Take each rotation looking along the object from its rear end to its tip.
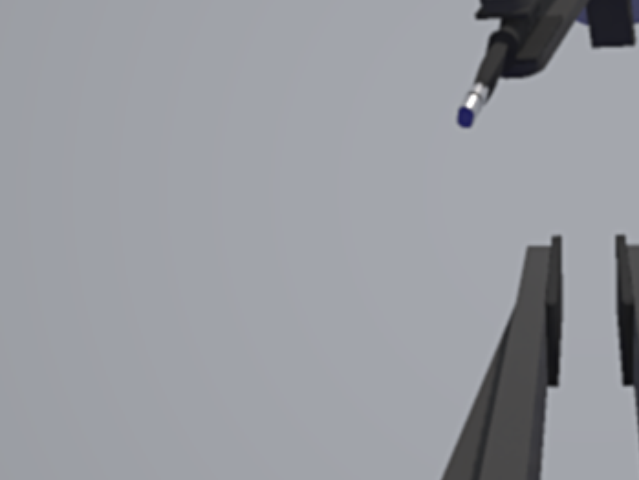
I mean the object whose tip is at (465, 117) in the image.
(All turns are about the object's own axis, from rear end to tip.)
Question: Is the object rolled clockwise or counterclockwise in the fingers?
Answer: Counterclockwise
